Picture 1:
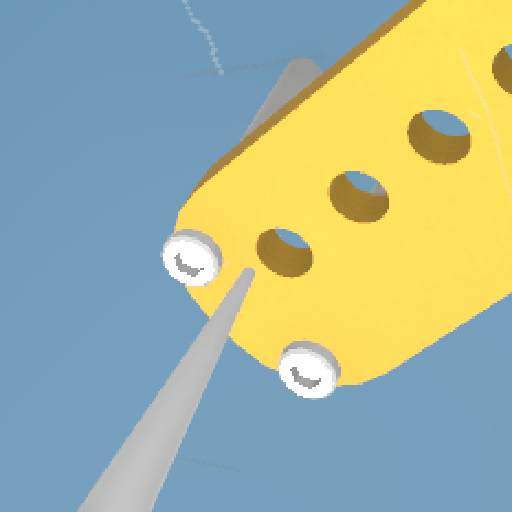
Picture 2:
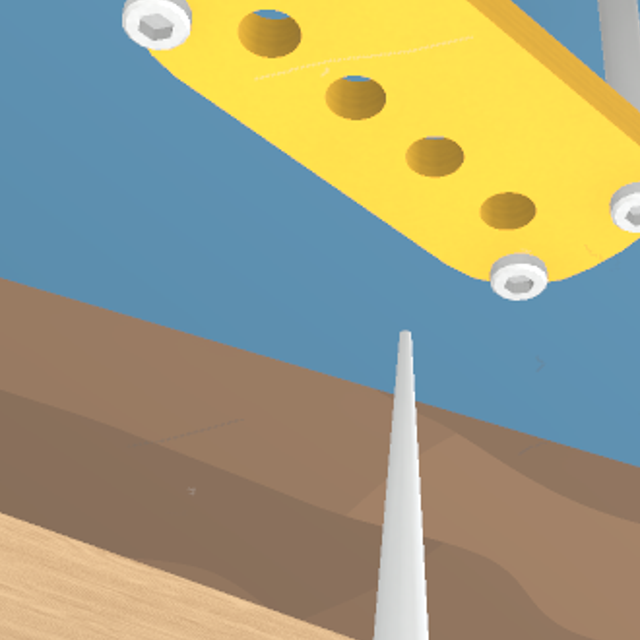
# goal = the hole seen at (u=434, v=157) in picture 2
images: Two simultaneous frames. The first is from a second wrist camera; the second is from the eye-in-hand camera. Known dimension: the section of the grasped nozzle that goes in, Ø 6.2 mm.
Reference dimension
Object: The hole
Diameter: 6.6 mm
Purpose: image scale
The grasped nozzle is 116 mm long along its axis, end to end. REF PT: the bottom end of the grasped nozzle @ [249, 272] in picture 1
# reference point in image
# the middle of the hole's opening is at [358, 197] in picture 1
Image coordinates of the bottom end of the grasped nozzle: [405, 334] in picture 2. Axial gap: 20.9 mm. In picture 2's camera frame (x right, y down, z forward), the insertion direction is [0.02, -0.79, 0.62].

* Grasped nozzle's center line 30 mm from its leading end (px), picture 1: [144, 460]
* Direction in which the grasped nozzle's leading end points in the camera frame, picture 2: [0.02, -0.79, 0.62]
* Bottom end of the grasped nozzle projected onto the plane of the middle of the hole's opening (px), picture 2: [407, 189]
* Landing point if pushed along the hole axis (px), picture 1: [307, 167]
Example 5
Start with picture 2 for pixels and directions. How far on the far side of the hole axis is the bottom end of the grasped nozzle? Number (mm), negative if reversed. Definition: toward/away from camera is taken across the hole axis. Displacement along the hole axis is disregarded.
5.3
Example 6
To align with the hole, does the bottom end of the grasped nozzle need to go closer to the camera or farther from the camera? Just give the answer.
Closer
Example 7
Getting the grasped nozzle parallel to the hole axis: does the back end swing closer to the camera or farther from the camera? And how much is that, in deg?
0°
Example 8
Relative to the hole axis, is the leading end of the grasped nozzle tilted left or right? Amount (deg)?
0°
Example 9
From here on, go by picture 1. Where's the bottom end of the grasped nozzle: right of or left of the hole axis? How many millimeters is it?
Left, 6.1 mm
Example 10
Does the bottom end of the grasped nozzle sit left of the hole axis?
Yes
